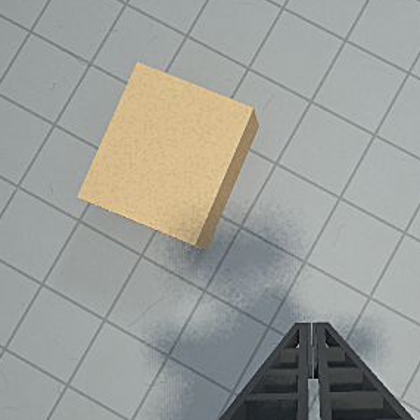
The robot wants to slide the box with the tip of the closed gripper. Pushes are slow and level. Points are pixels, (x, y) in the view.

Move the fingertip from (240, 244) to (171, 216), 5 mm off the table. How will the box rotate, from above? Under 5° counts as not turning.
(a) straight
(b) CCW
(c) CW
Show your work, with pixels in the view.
In the view, it goes mostly left.
The center of mass is at (173, 159). Projected to the push's height, it's at (177, 164).
The push's line passes below the center of mass.
Pushing left, below the center of mass, turns it clockwise.
Answer: c
